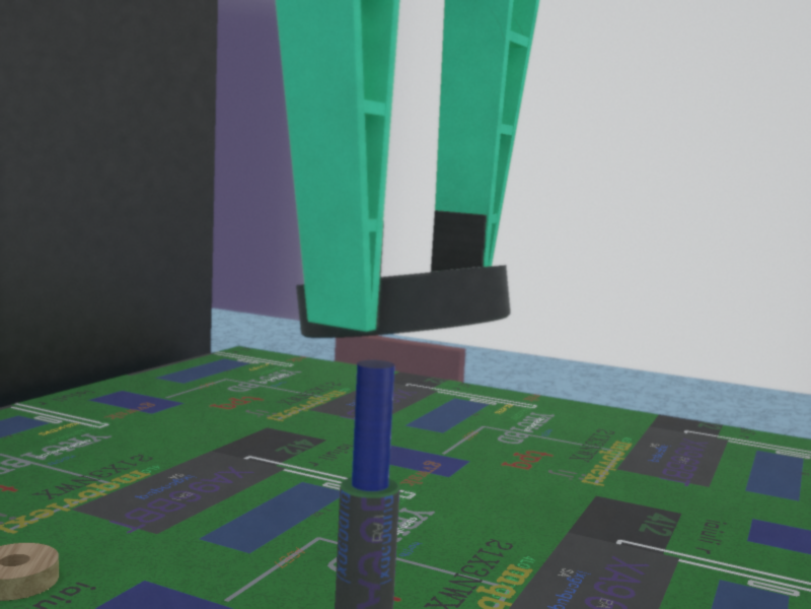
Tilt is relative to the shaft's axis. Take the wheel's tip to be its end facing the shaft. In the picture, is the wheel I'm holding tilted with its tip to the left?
No

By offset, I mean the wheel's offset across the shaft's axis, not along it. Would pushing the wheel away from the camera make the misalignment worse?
No

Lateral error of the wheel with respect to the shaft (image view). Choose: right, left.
Right

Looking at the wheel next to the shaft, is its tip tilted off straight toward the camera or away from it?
Its tip is tilted off toward the camera.

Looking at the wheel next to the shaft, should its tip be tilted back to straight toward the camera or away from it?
Its tip should be tilted back away from the camera.

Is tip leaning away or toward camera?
toward
